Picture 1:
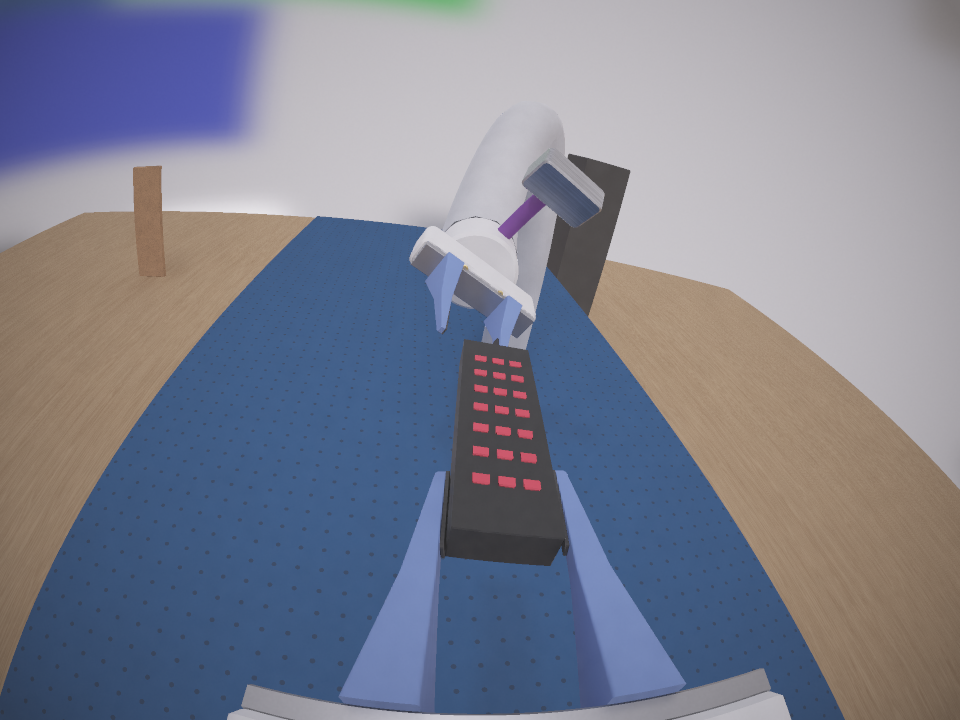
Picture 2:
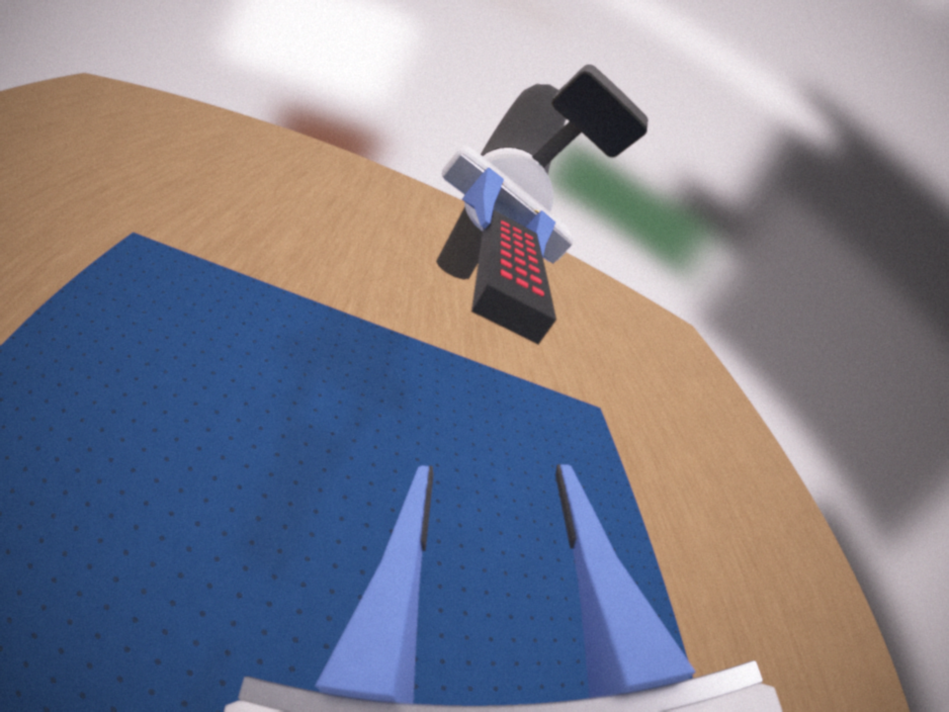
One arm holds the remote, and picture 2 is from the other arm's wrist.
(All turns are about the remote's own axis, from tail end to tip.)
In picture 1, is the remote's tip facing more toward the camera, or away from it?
away
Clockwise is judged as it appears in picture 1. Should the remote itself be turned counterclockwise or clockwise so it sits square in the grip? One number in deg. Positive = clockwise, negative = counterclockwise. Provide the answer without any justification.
-11
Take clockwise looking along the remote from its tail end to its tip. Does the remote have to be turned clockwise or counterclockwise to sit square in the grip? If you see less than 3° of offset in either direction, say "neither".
counterclockwise
